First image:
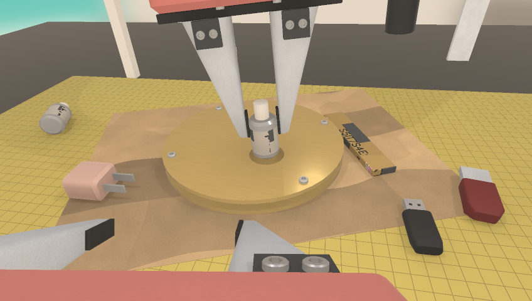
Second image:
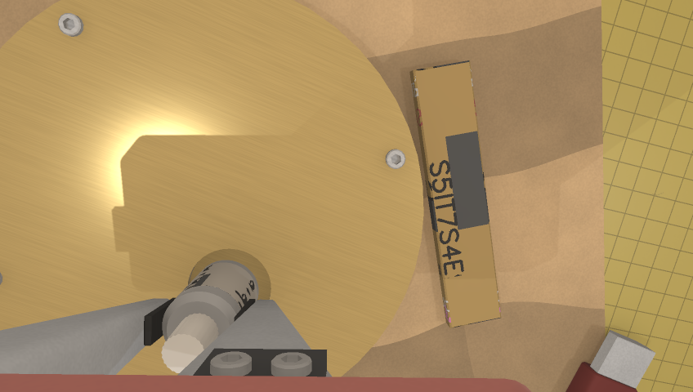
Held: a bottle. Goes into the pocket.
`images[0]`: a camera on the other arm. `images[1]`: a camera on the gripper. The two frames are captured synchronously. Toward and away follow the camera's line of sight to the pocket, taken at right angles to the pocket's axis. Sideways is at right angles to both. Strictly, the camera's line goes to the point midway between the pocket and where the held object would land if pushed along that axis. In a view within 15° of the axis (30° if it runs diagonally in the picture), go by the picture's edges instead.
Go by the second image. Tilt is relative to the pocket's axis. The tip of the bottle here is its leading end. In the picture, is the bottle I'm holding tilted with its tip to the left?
No
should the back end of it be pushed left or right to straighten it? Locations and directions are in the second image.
right
